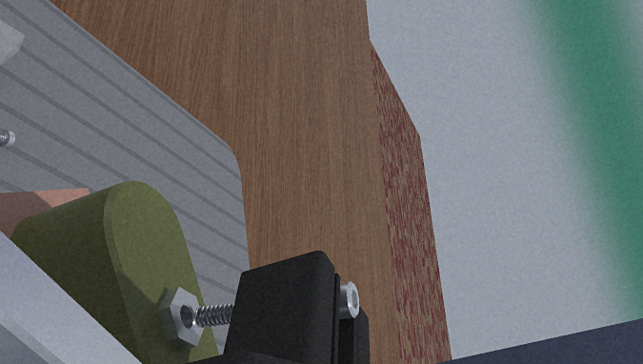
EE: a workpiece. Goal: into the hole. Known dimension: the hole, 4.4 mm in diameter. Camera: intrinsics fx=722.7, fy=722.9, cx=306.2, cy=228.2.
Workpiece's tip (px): [199, 317]
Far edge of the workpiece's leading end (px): [204, 315]
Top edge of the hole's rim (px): [185, 305]
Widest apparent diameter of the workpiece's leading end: 21 px
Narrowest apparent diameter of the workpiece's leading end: 10 px
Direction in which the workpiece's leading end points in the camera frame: [-0.94, 0.14, 0.32]
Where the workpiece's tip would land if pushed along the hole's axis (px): [187, 320]
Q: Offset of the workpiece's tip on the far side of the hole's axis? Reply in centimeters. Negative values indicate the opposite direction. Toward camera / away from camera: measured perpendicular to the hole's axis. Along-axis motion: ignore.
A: -0.1
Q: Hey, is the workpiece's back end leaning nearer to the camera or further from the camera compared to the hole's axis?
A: Further
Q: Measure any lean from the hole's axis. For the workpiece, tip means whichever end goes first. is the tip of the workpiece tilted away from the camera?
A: no
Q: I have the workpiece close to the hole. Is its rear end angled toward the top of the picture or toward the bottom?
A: Bottom
